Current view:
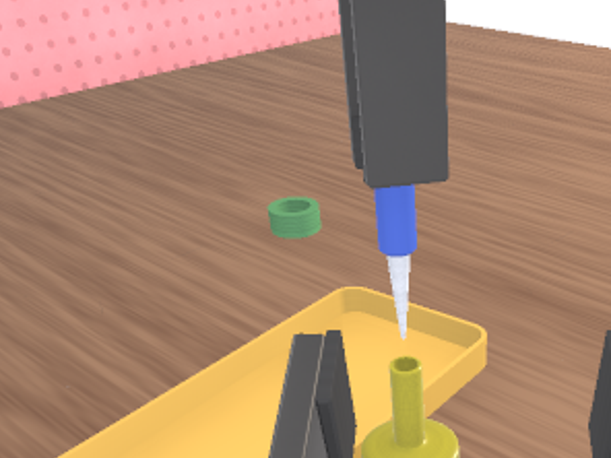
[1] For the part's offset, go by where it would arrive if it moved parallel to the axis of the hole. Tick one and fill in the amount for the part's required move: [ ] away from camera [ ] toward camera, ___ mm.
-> Toward camera, 3.5 mm
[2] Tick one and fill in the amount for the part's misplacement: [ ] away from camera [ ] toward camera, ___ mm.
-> Away from camera, 3.5 mm
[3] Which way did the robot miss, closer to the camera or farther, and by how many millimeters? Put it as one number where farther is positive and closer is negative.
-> +3.5 mm
